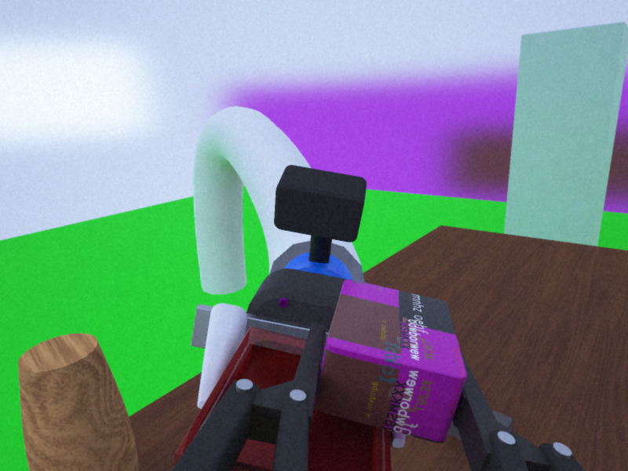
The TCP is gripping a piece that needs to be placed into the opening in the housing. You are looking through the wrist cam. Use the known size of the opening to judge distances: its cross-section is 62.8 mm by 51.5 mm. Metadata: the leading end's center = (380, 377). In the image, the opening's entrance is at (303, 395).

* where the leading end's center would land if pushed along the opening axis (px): (379, 381)
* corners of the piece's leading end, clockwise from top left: (334, 328), (432, 352), (446, 446), (311, 410)
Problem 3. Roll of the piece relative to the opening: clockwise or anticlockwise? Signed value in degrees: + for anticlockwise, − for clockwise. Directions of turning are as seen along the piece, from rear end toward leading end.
-2
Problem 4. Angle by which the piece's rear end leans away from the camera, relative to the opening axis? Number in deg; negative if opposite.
0
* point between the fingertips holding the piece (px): (383, 350)
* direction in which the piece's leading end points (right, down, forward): [-0.17, 0.94, 0.31]
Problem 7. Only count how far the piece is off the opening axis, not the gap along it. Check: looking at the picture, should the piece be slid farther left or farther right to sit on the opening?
Farther left
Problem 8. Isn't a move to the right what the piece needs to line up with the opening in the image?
No
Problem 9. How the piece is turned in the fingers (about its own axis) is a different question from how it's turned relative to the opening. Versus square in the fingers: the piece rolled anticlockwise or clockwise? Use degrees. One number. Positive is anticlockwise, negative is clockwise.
-5
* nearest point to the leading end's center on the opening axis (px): (304, 390)
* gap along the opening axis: 0.0018 m
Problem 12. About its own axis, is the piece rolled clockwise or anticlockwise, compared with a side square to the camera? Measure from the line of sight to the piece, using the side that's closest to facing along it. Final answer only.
anticlockwise
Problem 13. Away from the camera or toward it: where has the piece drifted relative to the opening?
Away from it
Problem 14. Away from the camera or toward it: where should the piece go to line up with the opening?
Toward it
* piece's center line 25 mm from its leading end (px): (395, 319)
